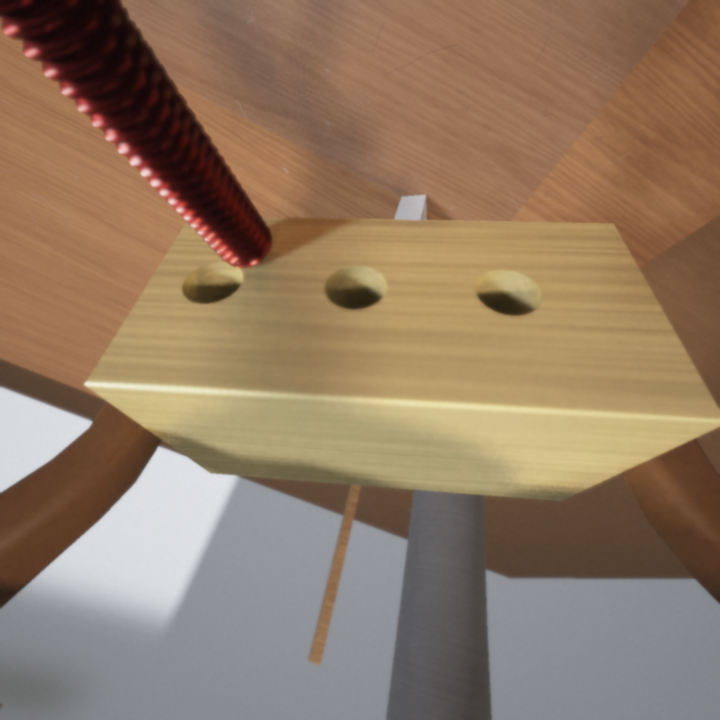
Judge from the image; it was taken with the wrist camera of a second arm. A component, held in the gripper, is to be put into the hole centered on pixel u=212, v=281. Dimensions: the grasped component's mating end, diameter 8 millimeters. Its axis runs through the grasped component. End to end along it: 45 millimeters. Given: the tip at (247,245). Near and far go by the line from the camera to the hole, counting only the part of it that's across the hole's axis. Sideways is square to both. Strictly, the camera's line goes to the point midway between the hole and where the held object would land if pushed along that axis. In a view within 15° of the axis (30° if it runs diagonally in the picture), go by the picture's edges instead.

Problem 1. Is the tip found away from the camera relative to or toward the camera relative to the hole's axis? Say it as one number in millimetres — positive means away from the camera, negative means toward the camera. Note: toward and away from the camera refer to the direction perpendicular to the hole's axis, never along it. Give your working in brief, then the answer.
Tip at (247,245), hole at (212,281)
Gap along the axis ≈ 1.2 mm
Pushed straight in, it lands at (250,253)
Its miss has a component of 15.6 px away from the camera
Scale that way ≈ 4.51 px/mm
Offset = 15.6 / 4.51 = 3.5 mm
=> 3.5
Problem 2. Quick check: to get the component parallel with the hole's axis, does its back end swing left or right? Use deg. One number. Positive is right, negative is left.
15
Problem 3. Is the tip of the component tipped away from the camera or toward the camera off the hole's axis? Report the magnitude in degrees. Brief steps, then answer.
If it were straight, the component would be seen about 56° from end-on
It's seen about 46° from end-on
Its back end leans 56 - 46 = 10° toward the camera, so its tip points away from the camera
=> 10° away
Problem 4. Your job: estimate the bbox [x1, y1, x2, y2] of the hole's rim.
[181, 262, 243, 303]
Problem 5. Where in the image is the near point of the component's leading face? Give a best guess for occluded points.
(258,264)
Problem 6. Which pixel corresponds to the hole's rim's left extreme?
(182,292)
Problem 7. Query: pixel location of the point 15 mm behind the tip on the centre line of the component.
(175,154)
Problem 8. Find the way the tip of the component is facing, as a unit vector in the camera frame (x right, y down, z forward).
[0.18, 0.30, 0.94]
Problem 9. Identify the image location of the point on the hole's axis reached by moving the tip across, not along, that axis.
(209,274)
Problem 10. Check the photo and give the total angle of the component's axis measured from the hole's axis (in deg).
18
